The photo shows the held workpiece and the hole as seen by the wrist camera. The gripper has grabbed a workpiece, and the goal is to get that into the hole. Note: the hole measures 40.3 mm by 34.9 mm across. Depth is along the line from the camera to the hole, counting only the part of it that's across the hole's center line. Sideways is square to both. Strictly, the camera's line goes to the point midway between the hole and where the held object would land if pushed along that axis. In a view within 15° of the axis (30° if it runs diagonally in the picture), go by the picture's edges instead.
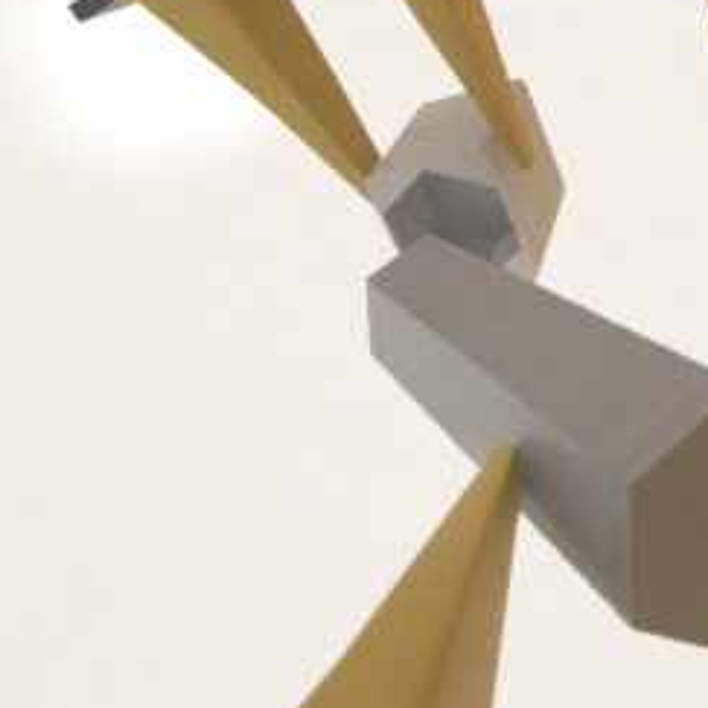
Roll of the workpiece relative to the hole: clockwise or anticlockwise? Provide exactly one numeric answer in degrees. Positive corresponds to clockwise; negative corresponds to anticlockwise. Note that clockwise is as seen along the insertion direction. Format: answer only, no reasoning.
21
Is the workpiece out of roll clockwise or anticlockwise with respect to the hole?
Clockwise
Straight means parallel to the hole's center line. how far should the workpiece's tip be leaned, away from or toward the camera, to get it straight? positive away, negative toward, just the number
-37°
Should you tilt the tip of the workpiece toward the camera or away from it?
toward
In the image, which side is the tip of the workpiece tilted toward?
Left
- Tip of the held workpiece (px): [432, 306]
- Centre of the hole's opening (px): [452, 231]
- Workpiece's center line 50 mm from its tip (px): [512, 363]
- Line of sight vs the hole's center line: 36°
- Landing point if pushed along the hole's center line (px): [464, 239]
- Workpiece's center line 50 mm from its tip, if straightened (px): [362, 454]
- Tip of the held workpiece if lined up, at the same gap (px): [419, 298]
